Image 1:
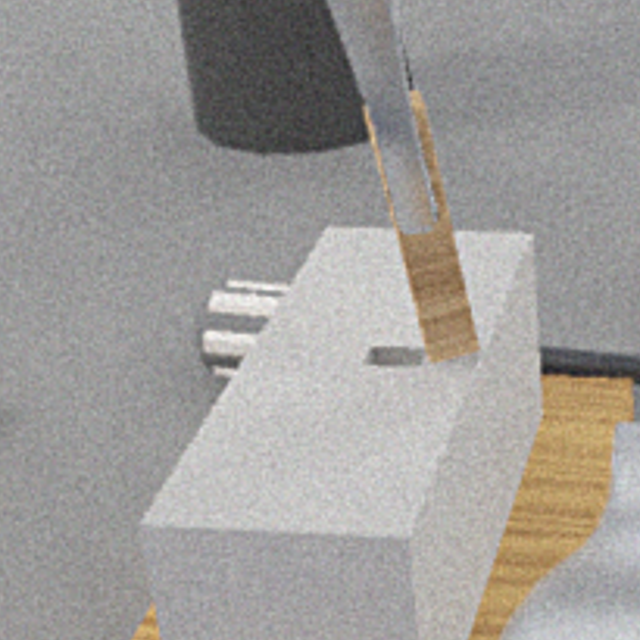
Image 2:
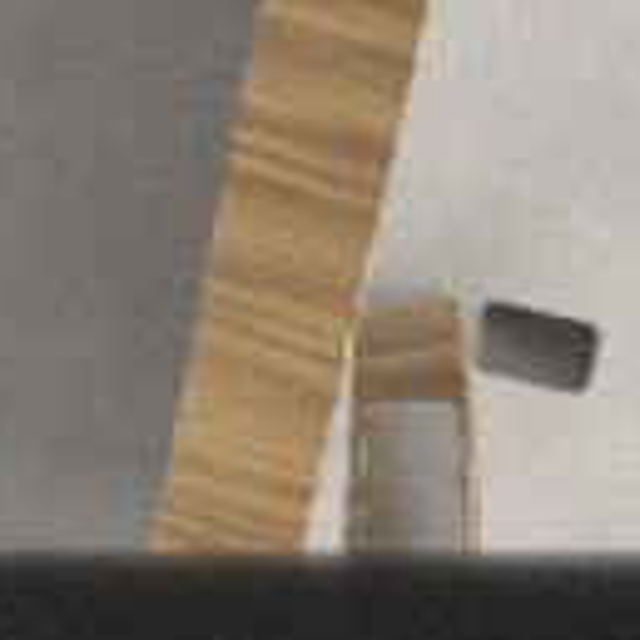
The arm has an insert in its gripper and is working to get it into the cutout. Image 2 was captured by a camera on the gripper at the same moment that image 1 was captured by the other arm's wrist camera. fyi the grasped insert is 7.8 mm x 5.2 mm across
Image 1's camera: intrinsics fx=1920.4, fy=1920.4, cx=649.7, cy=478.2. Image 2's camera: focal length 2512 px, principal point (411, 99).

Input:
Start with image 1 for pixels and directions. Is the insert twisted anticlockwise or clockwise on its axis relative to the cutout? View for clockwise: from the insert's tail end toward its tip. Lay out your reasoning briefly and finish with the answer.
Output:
Across its tip, its midline runs from (427, 355) to (477, 340)
Matched to the cutout, that would run from (426, 348) to (477, 347)
So it's rolled about 23° anticlockwise
So: Anticlockwise
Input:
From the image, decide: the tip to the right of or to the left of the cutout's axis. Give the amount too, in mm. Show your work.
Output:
Tip at (452, 348), cutout at (394, 356)
Gap along the axis ≈ 1.7 mm
Pushed straight in, it lands at (452, 357)
Its miss has a component of 57.7 px to the right
Scale that way ≈ 6.68 px/mm
Offset = 57.7 / 6.68 = 8.6 mm
So: Right, 8.6 mm
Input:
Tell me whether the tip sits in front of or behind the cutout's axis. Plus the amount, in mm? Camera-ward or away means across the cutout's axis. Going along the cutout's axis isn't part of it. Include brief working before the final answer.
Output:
Image 1: tip at (452, 348), cutout at (394, 356)
Image 2: tip at (413, 335), cutout at (535, 348)
Let g be the gap along the axis, d the offset away from image 1's camera, and s the offset to the right in image 1
s ≈ 8.6 mm
In image 1 it looks 0.5 mm out along the axis: 0.89 g + 0.46 d - 0.01 s = 0.5
In image 2 it looks 0.4 mm out along the axis: 0.55 g + 0.83 d + 0.13 s = 0.4
Solving: g = 1.7 mm, d = -2.0 mm
So: In front, 2.0 mm
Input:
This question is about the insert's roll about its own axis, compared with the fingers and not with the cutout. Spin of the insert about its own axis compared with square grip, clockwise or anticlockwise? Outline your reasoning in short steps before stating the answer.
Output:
Across its tip, its midline runs from (427, 355) to (477, 340)
Square in the fingers, that would run from (426, 352) to (477, 343)
So it's rolled about 11° anticlockwise
So: Anticlockwise
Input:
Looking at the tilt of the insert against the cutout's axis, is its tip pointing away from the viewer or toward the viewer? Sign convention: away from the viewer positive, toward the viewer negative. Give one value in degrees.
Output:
9
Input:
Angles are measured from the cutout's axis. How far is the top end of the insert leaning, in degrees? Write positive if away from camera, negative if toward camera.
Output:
-9°
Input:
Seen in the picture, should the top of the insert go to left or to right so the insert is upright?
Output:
right
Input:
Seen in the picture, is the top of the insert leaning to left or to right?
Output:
left
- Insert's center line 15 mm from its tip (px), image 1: (432, 266)
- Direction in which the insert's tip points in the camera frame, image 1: [0.12, 0.75, 0.65]
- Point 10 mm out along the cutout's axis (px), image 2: (524, 427)
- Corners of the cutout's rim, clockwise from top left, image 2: (485, 297), (606, 326), (585, 397), (466, 368)
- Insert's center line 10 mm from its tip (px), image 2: (413, 395)
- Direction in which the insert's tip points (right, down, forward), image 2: [0.00, -0.32, 0.95]
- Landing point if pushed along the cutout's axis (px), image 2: (416, 322)
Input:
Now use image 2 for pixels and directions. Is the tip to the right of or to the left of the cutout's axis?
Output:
Left
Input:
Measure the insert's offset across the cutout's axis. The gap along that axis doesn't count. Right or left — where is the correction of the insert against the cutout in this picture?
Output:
Right
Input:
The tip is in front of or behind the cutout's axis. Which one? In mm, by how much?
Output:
In front, 0.2 mm
